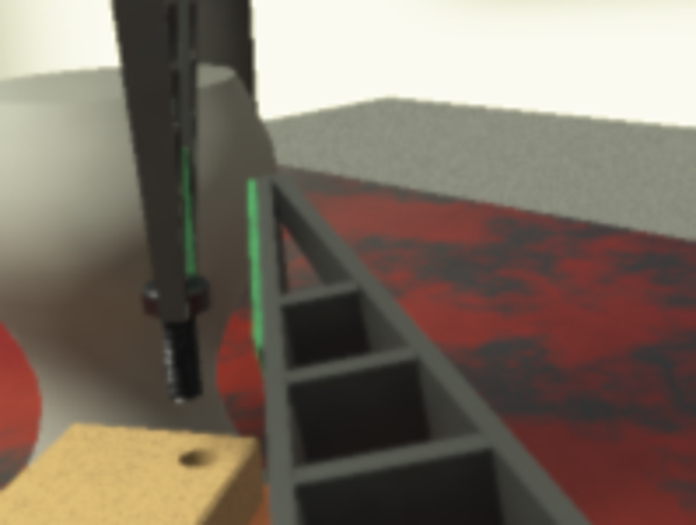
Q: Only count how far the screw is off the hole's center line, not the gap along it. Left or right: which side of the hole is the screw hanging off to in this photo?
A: left
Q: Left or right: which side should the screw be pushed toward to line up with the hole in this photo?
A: right
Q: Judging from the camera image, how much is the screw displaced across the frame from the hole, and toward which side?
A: 1.7 mm toward the left
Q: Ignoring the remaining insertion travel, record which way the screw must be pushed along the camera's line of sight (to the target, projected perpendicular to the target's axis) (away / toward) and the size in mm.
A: Toward, 4.3 mm
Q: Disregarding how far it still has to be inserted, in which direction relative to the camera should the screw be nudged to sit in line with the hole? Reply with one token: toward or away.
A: toward
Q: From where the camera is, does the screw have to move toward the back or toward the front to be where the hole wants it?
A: front
